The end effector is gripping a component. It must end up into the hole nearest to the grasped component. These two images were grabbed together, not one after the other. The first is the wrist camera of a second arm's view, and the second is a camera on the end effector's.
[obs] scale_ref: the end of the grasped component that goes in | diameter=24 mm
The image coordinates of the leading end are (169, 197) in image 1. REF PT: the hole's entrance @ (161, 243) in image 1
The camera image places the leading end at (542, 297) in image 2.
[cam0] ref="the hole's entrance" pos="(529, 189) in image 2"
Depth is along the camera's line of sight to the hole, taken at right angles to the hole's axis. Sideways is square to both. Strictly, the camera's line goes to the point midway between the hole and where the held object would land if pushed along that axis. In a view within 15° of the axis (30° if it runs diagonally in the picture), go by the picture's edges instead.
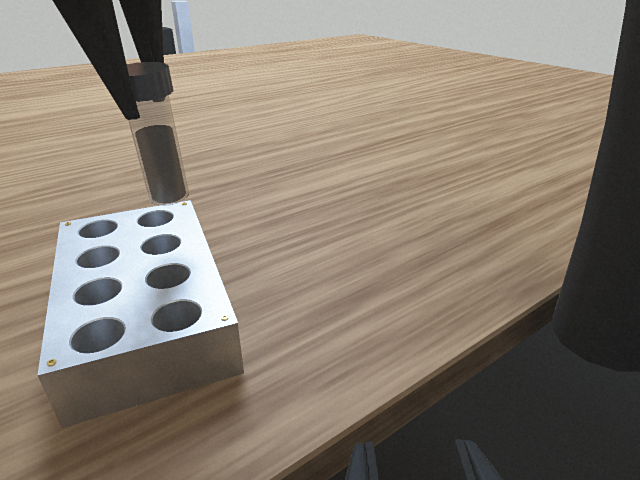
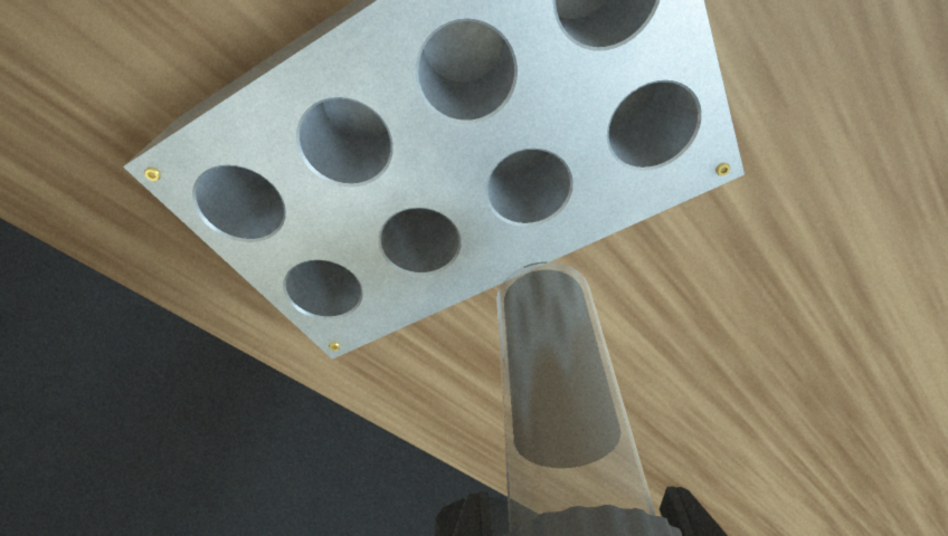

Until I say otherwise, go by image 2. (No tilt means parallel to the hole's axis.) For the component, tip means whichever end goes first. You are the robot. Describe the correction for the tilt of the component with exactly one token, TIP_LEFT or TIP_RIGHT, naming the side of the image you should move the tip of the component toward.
TIP_LEFT

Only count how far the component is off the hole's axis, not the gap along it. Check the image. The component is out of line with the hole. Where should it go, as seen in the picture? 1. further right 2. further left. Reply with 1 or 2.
1

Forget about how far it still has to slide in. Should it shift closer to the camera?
Yes

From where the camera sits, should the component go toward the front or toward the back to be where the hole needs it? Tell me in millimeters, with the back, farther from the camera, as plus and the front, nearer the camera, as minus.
-11.7 mm

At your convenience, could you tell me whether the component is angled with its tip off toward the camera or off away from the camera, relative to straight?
Away

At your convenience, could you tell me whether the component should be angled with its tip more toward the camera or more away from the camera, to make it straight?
Toward

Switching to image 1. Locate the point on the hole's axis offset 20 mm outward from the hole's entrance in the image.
(155, 217)

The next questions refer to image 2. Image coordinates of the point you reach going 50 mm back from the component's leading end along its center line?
(573, 475)

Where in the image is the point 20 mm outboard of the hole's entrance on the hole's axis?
(539, 225)

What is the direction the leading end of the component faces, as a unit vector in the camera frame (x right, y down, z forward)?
[0.00, -0.59, 0.80]

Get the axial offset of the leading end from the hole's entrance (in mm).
35.0 mm

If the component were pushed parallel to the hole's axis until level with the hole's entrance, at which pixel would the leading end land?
(525, 224)

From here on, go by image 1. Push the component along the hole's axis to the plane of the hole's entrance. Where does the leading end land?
(178, 245)
